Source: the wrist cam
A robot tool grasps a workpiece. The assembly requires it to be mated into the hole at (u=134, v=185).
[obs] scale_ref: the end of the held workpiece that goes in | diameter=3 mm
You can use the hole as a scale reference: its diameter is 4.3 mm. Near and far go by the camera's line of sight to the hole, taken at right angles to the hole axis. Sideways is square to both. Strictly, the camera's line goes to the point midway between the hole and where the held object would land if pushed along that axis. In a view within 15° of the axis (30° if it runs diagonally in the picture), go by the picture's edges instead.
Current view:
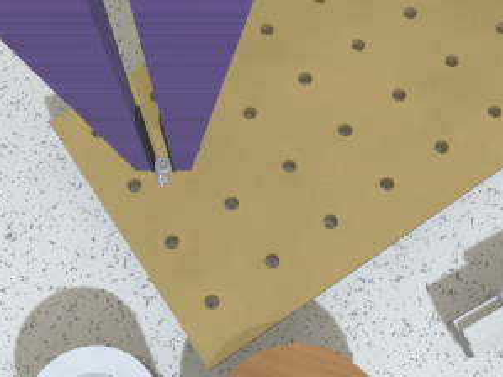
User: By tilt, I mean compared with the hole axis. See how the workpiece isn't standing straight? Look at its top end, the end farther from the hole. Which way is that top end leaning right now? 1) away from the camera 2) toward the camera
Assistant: 2

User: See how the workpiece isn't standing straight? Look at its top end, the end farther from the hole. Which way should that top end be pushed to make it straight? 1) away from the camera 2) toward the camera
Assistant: 1

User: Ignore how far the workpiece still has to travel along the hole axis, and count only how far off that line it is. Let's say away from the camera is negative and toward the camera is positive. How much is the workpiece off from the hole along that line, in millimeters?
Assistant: +4 mm

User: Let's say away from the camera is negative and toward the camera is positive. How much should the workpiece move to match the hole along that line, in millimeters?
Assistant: -4 mm

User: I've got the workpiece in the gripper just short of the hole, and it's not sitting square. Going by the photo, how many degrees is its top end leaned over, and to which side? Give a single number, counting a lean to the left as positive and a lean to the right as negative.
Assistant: -4°

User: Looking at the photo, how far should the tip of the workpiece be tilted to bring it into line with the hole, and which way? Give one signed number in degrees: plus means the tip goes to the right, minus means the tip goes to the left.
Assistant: 4°

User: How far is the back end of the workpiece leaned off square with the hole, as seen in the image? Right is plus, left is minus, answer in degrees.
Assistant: 4°

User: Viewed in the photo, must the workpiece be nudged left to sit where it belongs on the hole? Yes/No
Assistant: Yes

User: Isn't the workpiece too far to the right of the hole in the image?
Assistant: Yes
